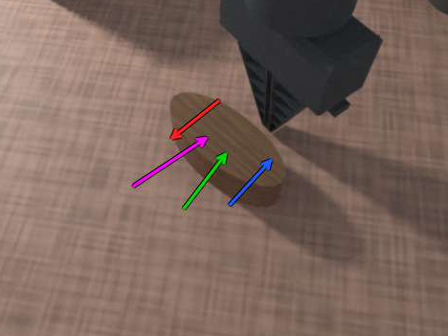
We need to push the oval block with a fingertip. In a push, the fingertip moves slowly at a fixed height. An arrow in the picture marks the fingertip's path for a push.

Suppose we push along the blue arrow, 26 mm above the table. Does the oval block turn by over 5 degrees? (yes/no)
yes
